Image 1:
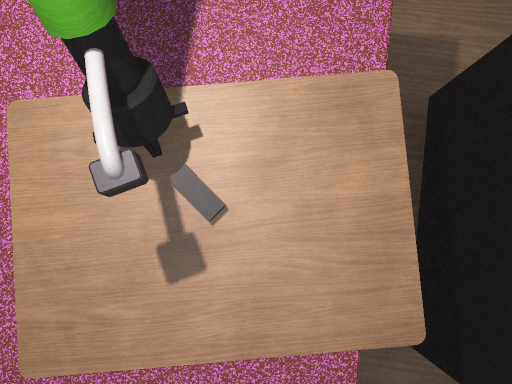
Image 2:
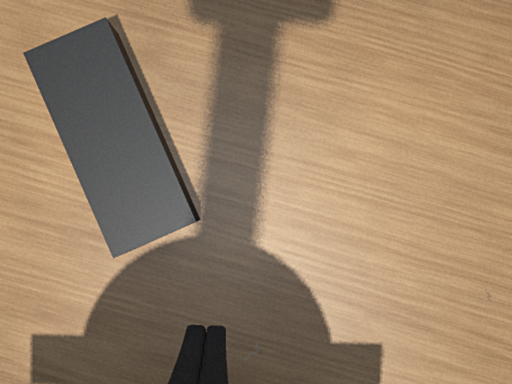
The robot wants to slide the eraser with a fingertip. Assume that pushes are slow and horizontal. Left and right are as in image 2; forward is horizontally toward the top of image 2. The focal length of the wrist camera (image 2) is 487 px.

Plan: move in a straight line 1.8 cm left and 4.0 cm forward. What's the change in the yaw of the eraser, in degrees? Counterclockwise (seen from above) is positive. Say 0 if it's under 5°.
0

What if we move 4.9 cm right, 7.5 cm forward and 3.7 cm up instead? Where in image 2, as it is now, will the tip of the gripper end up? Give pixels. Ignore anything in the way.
(435, 19)
